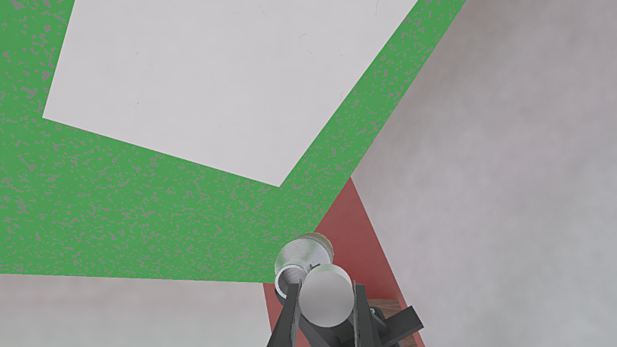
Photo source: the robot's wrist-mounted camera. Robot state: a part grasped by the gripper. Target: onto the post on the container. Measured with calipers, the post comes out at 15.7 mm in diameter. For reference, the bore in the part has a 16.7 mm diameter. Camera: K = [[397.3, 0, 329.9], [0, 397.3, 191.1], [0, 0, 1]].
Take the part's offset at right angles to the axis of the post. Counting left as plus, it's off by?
-15.9 mm
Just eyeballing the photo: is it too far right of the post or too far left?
It's too far right.
